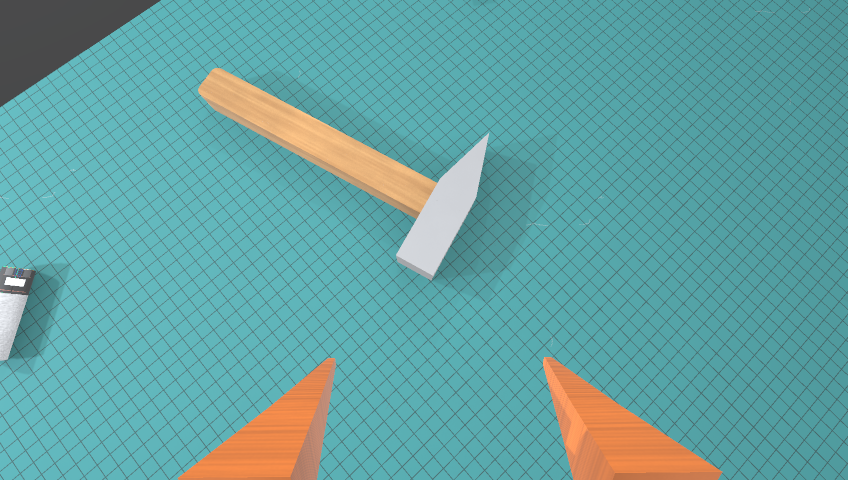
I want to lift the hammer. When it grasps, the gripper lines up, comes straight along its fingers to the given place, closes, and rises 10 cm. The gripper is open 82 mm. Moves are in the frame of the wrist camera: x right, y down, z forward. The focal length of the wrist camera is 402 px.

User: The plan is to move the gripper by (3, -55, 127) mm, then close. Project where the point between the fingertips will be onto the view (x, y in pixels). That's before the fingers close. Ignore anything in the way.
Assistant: (436, 229)

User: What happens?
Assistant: The fingers miss it, and close on air.

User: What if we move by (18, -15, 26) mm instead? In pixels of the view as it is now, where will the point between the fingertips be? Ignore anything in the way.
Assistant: (476, 311)

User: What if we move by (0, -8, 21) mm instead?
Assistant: (437, 328)

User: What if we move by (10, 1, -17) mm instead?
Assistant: (469, 378)

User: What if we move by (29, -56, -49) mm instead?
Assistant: (553, 206)
